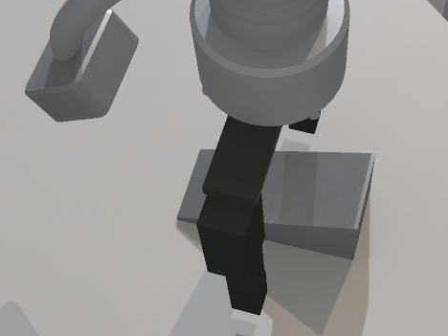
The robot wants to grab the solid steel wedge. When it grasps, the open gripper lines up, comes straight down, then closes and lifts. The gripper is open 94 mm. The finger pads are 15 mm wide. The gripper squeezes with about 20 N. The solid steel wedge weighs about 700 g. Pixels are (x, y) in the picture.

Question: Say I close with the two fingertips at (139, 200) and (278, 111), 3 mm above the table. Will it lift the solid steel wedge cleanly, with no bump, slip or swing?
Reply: No
